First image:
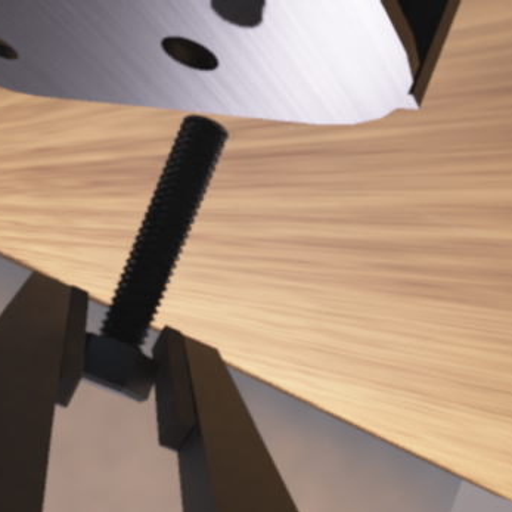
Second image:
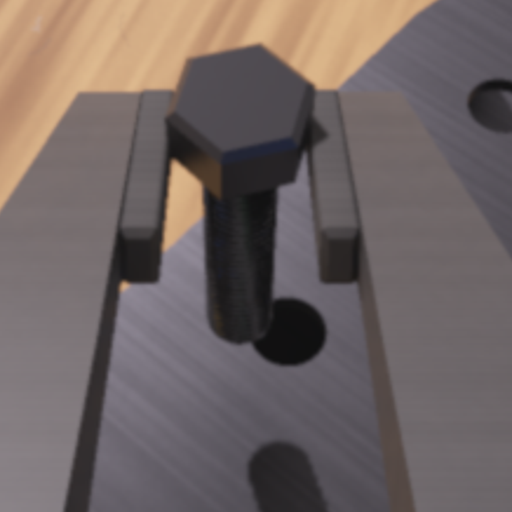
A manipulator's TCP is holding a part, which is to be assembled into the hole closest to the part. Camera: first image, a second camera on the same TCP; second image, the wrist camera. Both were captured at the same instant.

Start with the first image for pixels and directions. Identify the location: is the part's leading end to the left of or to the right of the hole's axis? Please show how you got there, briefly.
Tip at (206,126), hole at (189,54)
Gap along the axis ≈ 8.3 mm
Pushed straight in, it lands at (231,63)
Its miss has a component of 42.5 px right
Scale that way ≈ 8.37 px/mm
Offset = 42.5 / 8.37 = 5.1 mm
Final answer: right
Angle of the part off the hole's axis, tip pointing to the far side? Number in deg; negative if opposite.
+2
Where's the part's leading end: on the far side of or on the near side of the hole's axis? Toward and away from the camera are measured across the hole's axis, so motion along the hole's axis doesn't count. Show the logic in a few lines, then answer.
The first image: tip at (206,126), hole at (189,54)
The second image: tip at (239,316), hole at (287,331)
Let g be the gap along the axis, d the offset away from the first image's camera, and s the offset to the right in the first image
s ≈ 5.1 mm
In the first image it looks 6.6 mm out along the axis: 0.92 g + 0.4 d - 0.01 s = 6.6
In the second image it looks 1.0 mm out along the axis: 0.48 g + 0.85 d - 0.2 s = 1.0
Solving: g = 8.2 mm, d = -2.3 mm
Final answer: near side
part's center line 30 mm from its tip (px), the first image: (111,362)
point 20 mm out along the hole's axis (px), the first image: (128,205)
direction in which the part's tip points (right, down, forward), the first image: [0.37, -0.92, 0.10]
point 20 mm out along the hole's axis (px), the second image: (295,216)
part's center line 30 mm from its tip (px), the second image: (240,122)
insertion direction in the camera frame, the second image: [0.00, 0.59, 0.81]
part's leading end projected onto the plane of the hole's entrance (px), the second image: (239,359)
